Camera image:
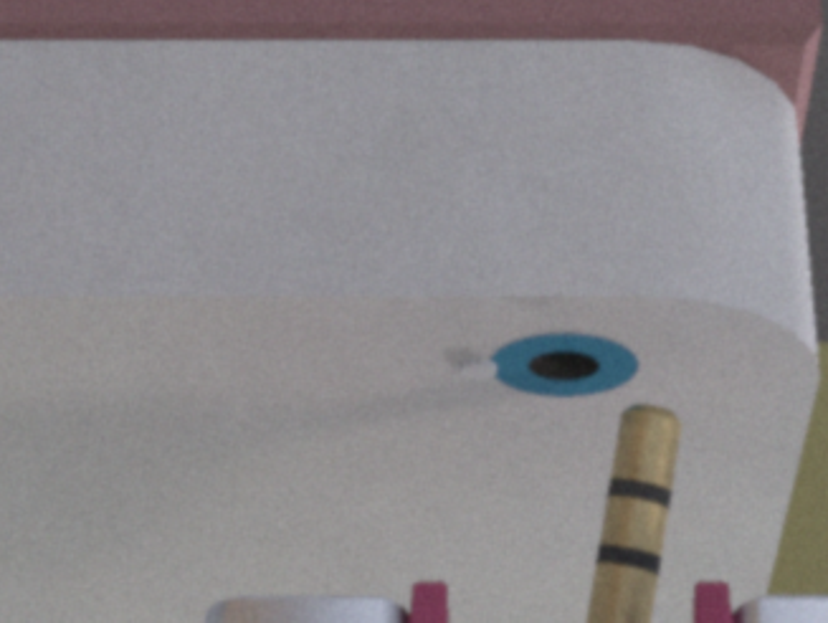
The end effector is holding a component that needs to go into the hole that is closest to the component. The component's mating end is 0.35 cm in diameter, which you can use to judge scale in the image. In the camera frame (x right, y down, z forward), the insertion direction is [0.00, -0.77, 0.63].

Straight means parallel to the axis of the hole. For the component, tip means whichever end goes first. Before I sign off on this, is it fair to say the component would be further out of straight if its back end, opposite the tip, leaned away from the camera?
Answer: Yes
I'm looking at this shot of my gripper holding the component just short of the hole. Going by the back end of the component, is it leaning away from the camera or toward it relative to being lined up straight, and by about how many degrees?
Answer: Away from the camera, 12°
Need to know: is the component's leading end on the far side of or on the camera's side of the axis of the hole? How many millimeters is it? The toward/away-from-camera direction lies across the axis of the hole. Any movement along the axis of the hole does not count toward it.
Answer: camera's side, 0.1 mm
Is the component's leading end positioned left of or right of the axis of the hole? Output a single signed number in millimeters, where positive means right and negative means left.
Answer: 5.0
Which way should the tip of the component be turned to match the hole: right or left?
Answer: Left
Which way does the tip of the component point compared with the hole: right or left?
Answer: Right
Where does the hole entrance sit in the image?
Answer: x=564, y=365
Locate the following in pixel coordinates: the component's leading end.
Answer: x=653, y=409
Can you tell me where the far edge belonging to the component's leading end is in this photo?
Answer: x=653, y=413
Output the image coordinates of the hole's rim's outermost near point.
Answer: x=563, y=349
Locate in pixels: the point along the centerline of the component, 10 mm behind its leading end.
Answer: x=622, y=595
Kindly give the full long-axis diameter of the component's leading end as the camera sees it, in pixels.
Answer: 43 px
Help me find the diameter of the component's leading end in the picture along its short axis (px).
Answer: 8 px
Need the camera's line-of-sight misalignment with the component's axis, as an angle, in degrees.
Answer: 79 degrees
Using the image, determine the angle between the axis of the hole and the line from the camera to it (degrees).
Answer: 66 degrees
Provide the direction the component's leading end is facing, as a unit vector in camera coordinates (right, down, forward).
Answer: [0.18, -0.88, 0.45]
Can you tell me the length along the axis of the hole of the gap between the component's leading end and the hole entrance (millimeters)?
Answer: 2.7 mm
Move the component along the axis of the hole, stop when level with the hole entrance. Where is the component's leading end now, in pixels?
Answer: x=651, y=363
